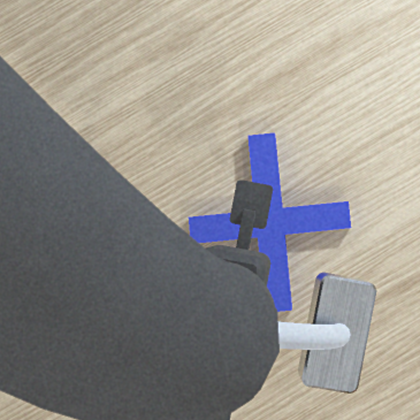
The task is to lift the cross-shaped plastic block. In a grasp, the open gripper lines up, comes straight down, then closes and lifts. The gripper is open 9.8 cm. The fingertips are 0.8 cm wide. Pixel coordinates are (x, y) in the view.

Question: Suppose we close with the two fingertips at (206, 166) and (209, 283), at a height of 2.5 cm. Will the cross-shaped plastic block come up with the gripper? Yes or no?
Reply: No
